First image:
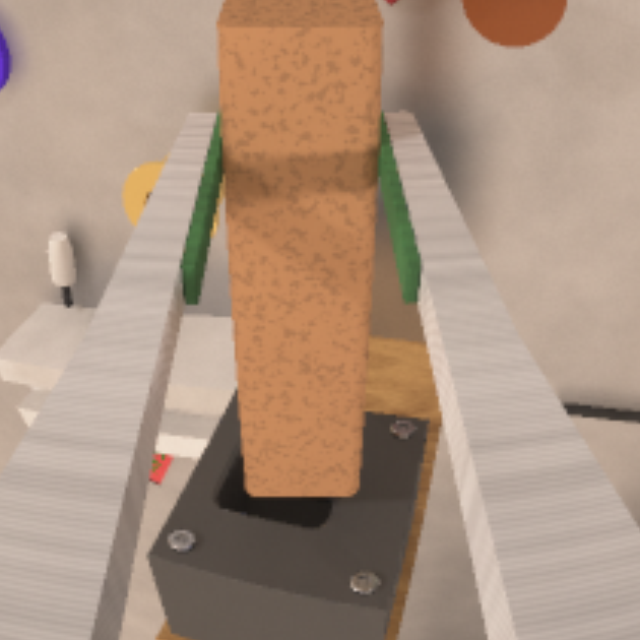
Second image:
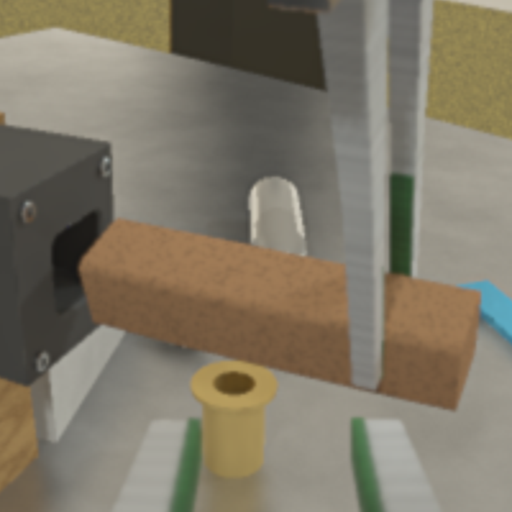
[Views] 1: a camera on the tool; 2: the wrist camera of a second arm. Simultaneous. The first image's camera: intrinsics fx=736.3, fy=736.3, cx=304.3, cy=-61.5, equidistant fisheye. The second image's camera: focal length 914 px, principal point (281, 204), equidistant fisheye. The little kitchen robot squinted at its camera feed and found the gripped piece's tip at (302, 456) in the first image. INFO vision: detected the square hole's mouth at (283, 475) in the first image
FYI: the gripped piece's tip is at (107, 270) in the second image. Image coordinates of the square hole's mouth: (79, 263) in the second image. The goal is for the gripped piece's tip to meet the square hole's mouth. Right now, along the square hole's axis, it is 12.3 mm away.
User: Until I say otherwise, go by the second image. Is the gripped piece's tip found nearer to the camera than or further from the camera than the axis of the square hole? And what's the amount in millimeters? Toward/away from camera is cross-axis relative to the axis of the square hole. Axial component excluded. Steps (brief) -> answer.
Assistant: The second image: tip at (107, 270), square hole at (79, 263)
The first image: tip at (302, 456), square hole at (283, 475)
Let g be the gap along the axis, d the offset away from the second image's camera, and s the offset downward in the second image
s ≈ 0.2 mm
In the second image it looks 7.6 mm out along the axis: 0.86 g + 0.52 d = 7.6
In the first image it looks 3.9 mm across the axis (right is positive): -0.67 d + 0.75 s = 3.9
Solving: g = 12.2 mm, d = -5.6 mm
Final answer: Nearer, 5.6 mm

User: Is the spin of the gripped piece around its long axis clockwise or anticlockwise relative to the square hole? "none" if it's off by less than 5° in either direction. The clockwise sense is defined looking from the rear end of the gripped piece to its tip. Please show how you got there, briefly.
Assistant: Across its tip, its midline runs from (86, 296) to (127, 245)
Matched to the square hole, that would run from (85, 287) to (128, 255)
So it's rolled about 16° anticlockwise
Final answer: Anticlockwise
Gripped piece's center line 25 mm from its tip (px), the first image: (301, 376)
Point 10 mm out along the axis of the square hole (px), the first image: (282, 449)
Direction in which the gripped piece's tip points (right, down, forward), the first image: [0.00, 0.98, 0.19]
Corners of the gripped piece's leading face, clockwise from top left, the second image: (120, 214), (133, 275), (94, 327), (78, 264)
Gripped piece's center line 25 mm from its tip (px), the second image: (190, 290)
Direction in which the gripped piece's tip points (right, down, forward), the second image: [-0.93, -0.17, 0.33]
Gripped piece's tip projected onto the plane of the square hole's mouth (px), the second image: (69, 261)
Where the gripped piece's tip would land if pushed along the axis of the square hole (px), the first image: (302, 489)

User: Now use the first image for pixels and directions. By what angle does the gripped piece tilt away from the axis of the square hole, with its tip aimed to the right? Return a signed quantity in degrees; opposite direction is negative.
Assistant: 0
